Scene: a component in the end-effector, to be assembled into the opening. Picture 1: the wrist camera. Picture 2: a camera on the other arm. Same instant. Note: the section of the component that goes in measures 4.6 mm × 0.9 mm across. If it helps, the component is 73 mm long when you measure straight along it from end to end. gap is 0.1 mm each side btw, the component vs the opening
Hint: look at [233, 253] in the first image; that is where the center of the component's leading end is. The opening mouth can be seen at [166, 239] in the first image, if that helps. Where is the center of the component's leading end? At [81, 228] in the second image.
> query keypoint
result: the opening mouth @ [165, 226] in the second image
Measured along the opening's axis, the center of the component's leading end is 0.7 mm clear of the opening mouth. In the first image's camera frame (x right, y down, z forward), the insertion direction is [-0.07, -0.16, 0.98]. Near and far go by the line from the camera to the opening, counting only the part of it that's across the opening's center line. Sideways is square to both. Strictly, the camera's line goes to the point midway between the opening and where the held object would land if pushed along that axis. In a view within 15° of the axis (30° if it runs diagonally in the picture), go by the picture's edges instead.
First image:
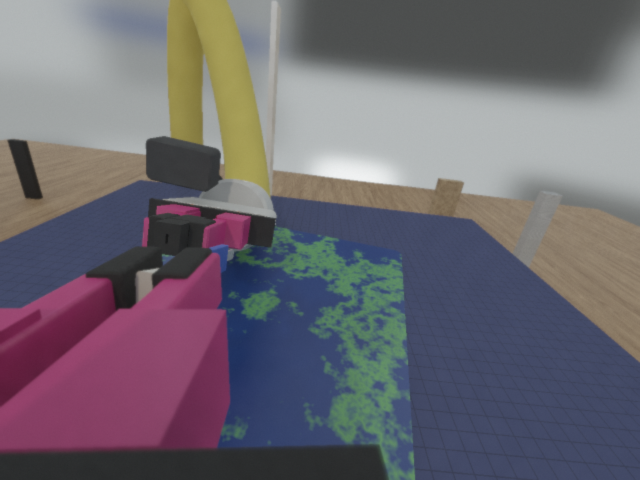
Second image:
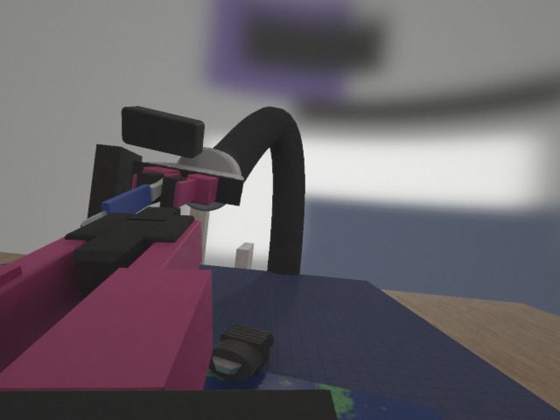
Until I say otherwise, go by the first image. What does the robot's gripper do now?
Tilt the component's tail end 7 deg down in the image, pivoting on its tip. Shift the component 2.19 cm up in the image and 2.36 cm away from the camera. Then guide it straight in.
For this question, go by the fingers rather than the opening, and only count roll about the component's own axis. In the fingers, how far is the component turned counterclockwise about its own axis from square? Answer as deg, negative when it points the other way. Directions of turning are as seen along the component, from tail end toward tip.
-6
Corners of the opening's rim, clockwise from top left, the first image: [165, 233], [168, 234], [167, 244], [165, 243]
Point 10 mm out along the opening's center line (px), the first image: [157, 242]
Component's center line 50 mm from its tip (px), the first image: [187, 272]
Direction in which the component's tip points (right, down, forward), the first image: [0.01, -0.08, 1.00]
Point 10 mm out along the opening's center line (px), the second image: [174, 219]
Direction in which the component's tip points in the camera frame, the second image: [-0.05, 0.32, -0.95]
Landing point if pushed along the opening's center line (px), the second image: [80, 228]
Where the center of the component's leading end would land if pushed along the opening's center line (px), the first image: [233, 253]
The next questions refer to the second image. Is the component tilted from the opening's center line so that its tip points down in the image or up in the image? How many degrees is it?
0 deg
